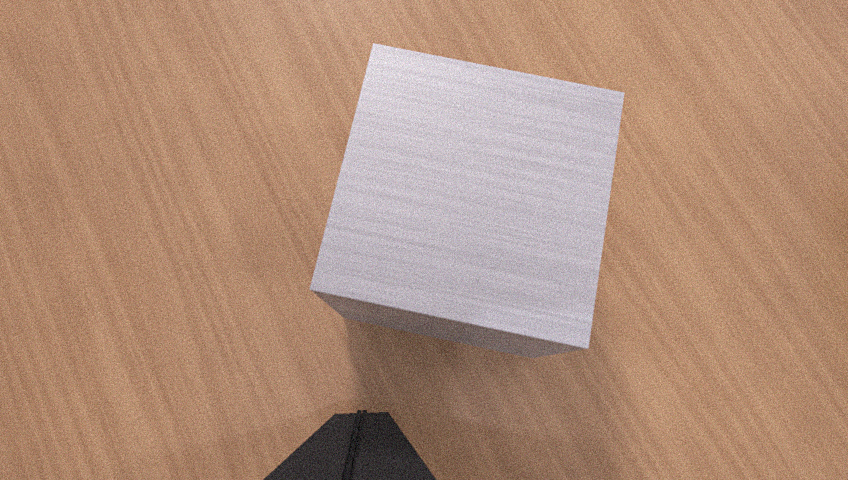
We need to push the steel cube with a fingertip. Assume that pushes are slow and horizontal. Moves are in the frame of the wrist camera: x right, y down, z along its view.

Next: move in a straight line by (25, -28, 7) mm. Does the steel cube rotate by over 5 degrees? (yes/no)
yes
